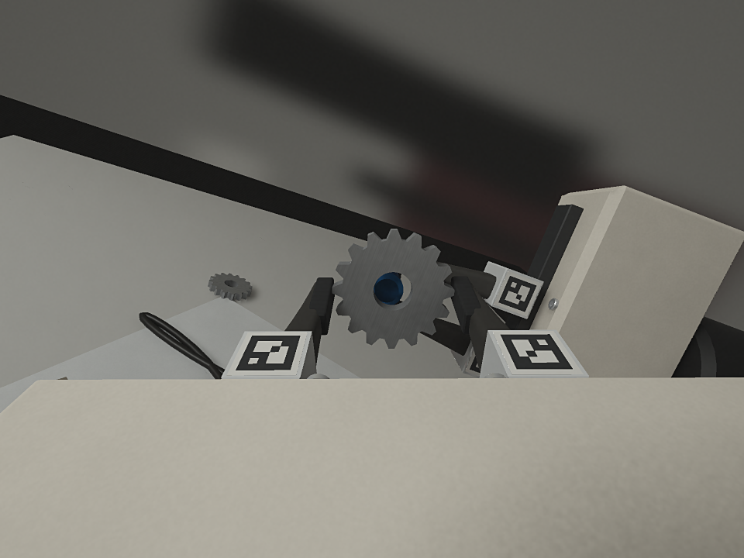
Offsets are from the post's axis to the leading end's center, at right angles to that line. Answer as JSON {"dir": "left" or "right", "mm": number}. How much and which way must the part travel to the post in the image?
{"dir": "left", "mm": 1.9}
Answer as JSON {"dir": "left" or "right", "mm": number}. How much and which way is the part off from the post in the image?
{"dir": "right", "mm": 1.9}
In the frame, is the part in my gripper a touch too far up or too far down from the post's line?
up
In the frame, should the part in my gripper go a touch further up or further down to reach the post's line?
down
